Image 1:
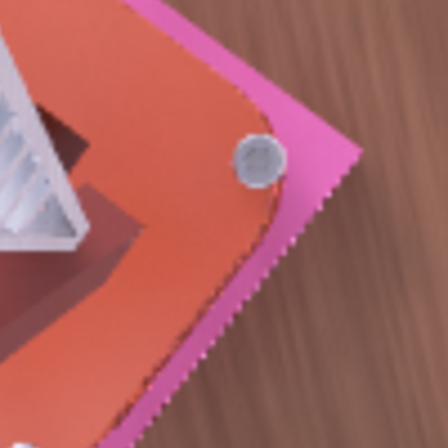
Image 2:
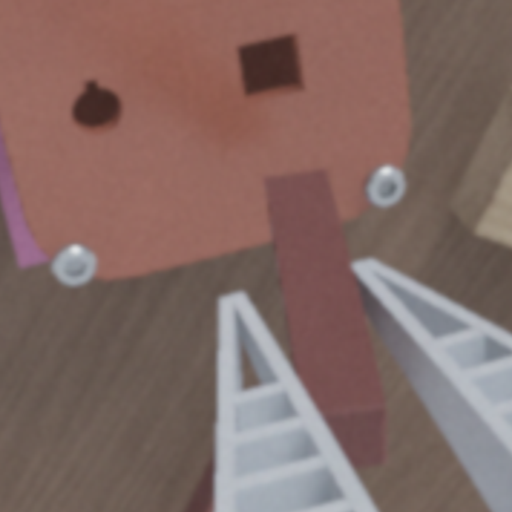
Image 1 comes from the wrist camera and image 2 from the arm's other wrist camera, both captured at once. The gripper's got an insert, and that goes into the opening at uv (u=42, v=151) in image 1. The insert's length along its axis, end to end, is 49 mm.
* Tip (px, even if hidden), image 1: (96, 232)
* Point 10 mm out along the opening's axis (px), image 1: (23, 148)
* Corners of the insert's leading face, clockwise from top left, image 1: (88, 186), (141, 226), (104, 278), (53, 238)
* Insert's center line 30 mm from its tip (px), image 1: (7, 291)
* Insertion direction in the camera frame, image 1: [0.25, -0.13, 0.96]
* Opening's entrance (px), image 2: (271, 68)
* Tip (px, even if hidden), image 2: (297, 198)
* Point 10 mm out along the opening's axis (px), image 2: (293, 94)
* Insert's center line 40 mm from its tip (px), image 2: (336, 388)
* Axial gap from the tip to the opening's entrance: 13 mm
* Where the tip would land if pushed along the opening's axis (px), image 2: (269, 157)
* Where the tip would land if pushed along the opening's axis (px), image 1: (116, 230)

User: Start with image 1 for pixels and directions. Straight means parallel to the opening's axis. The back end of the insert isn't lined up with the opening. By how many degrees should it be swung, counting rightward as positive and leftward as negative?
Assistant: +6°

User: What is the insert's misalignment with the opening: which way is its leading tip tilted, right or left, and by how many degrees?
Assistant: Right, 6 degrees

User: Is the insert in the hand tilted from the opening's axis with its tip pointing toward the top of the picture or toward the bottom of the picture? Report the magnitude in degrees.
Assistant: Up, 10°

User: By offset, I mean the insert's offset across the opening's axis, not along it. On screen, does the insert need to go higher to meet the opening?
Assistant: Yes

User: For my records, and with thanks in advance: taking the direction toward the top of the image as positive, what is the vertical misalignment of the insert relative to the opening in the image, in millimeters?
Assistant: -10 mm

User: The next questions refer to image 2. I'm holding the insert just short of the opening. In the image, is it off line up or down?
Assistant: down

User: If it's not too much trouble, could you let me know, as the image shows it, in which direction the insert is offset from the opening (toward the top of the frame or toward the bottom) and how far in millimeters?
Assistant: Toward the bottom of the frame, 14 mm
